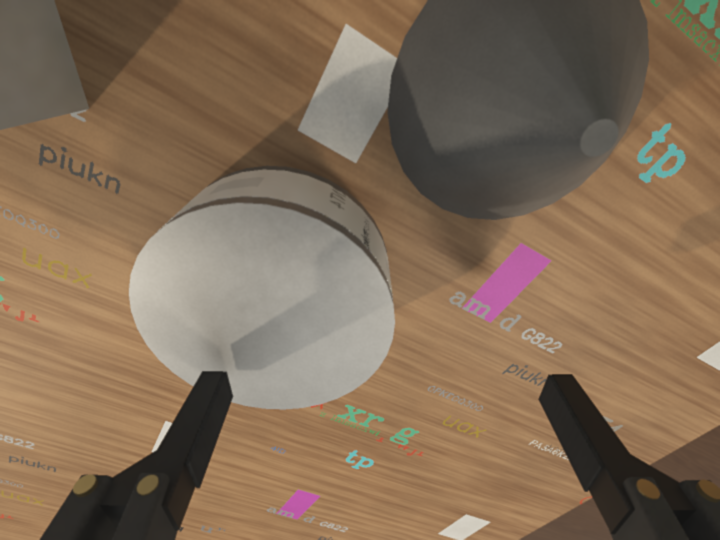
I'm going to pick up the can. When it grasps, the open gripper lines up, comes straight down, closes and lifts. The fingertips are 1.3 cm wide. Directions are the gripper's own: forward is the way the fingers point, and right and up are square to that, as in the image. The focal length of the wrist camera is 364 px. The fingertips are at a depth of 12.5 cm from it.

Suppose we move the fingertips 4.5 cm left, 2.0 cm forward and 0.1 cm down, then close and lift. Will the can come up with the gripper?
Yes.
